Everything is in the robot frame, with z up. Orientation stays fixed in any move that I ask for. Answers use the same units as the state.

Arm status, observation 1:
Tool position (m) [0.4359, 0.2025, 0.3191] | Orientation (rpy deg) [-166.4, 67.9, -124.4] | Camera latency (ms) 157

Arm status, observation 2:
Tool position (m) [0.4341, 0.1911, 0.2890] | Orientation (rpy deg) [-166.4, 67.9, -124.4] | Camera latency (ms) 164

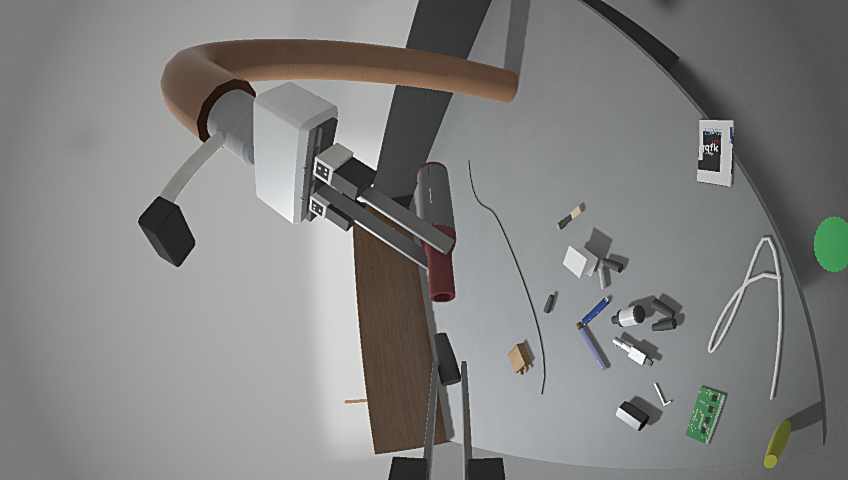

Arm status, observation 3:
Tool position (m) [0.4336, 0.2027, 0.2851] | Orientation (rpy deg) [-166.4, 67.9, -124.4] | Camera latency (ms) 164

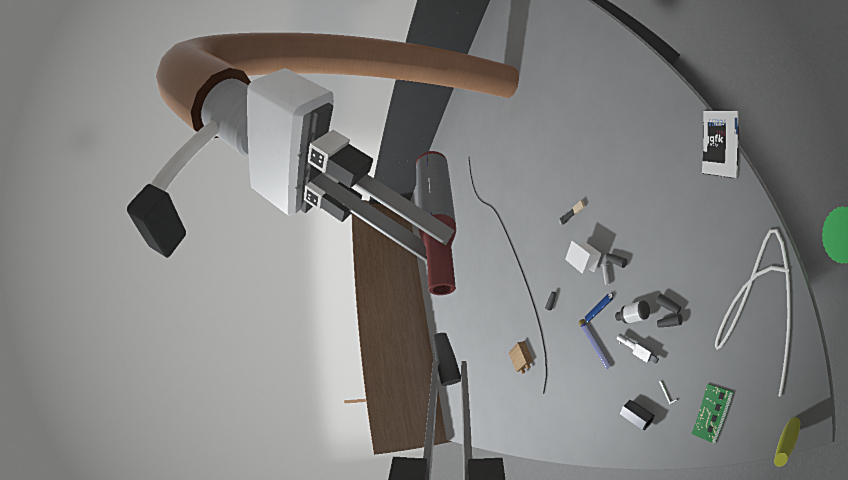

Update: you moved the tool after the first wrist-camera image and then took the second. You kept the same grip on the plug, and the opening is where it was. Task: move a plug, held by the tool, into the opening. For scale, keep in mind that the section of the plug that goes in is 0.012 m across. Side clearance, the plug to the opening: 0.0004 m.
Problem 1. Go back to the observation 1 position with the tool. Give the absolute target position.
[0.4359, 0.2025, 0.3191]
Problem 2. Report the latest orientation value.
[-166.4, 67.9, -124.4]
